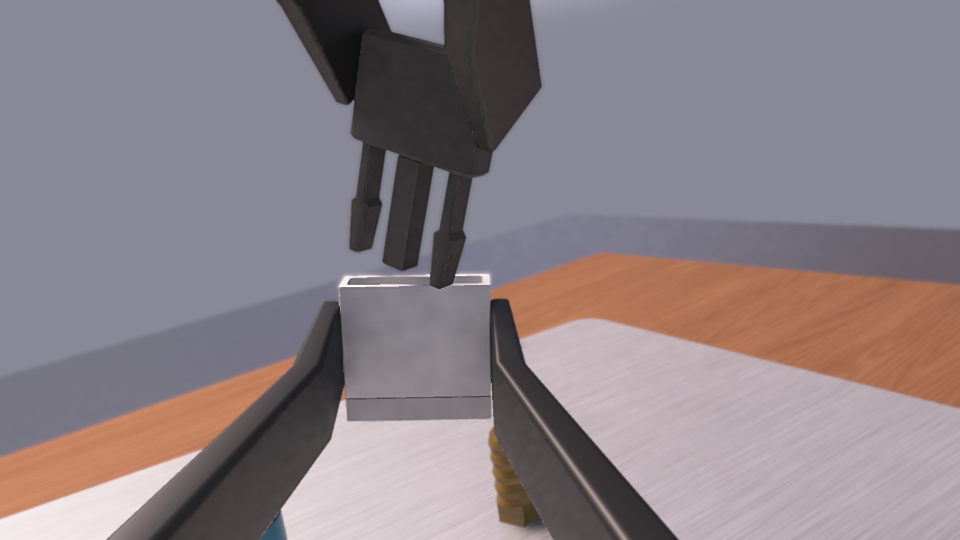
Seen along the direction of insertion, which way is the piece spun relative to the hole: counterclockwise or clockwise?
It's spun clockwise.
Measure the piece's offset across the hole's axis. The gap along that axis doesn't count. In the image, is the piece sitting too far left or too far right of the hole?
Left
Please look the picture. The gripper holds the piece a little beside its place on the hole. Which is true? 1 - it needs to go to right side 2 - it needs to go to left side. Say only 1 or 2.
1
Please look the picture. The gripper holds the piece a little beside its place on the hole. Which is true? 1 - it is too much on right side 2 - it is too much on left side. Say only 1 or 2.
2
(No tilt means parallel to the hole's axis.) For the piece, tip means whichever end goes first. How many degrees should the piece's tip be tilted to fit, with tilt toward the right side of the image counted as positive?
10°
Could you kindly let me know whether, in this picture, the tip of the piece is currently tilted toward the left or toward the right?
The tip is tilted toward the left.
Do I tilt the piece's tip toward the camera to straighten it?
Yes.
